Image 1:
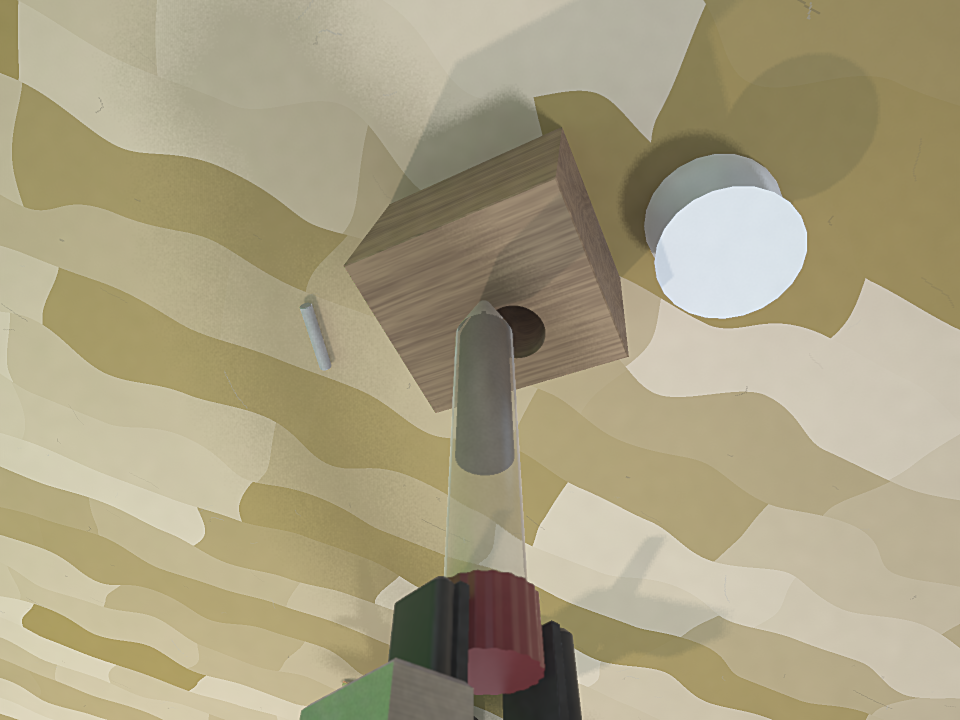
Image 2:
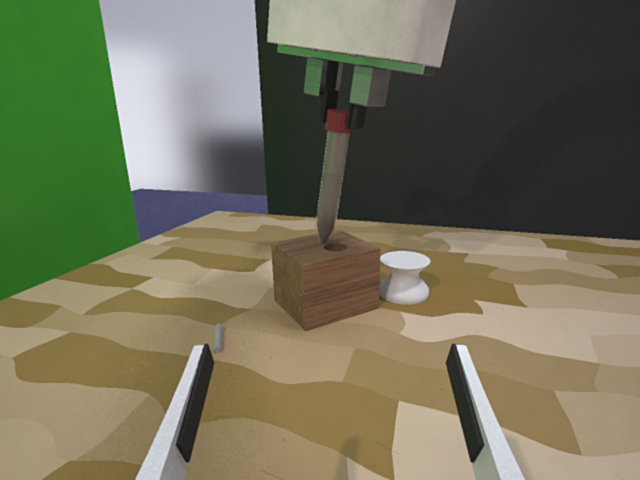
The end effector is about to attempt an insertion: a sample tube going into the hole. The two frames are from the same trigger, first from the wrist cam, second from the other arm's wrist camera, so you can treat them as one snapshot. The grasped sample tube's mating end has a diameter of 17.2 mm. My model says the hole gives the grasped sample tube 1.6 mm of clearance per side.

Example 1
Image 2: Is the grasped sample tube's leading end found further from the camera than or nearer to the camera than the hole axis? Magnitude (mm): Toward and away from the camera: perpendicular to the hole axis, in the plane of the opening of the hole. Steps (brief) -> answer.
Image 2: leading end at (322, 243), hole at (335, 247)
Image 1: leading end at (483, 305), hole at (514, 332)
Let g be the gap along the axis, d the offset away from image 2's camera, and s the offset to the right in image 2
s ≈ -10.8 mm
In image 2 it looks 3.4 mm out along the axis: 0.94 g + 0.33 d + 0.01 s = 3.4
In image 1 it looks -6.8 mm out along the axis: 0.53 g - 0.85 d - 0.04 s = -6.8
Solving: g = 0.6 mm, d = 8.9 mm
Answer: Further, 8.9 mm

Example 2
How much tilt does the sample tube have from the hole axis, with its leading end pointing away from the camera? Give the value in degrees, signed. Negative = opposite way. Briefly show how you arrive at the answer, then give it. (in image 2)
If it were straight, the sample tube would be seen about 71° from end-on
It's seen about 65° from end-on
Its back end leans 71 - 65 = 6° nearer to the camera, so its leading end points further from the camera
Answer: 6

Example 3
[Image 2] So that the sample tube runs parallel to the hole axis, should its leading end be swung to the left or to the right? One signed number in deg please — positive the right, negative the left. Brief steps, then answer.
Leading end at (322, 243)
50 mm back along its center line: (330, 189)
If it were straight, that would be at (321, 187)
The difference has a component of 8.9 px to the right
At about 1.2 px/mm, that's 8.9 / 1.2 = 7.4 mm
Its back end leans asin(7.4 / 50) = 9° that way, so its leading end points to the left
Answer: 9

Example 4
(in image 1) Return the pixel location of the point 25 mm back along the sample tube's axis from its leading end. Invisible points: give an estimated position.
(484, 357)

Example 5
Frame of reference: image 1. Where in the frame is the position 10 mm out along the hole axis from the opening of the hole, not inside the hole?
(511, 349)

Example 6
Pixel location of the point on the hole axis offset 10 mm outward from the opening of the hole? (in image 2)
(335, 236)

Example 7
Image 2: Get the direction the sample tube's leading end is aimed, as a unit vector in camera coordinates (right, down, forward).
[-0.13, 0.90, 0.41]

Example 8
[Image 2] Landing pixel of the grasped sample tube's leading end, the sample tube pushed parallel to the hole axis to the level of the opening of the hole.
(323, 244)

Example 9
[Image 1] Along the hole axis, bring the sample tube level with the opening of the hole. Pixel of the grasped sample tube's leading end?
(484, 304)

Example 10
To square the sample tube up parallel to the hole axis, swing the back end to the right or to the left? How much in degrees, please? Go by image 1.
Left, 9°

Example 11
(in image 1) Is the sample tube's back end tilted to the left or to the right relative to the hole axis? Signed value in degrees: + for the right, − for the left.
9

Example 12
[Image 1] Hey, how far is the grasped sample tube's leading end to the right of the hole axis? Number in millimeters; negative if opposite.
-11.7

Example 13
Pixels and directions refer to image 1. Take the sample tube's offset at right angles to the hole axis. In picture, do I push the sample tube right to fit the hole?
Yes

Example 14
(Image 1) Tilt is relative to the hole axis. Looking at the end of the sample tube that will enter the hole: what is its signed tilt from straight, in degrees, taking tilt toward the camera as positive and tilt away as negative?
6°

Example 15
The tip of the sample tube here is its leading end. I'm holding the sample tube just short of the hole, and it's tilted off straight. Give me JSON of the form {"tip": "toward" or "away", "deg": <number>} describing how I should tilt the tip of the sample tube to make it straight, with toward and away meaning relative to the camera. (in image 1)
{"tip": "away", "deg": 6}
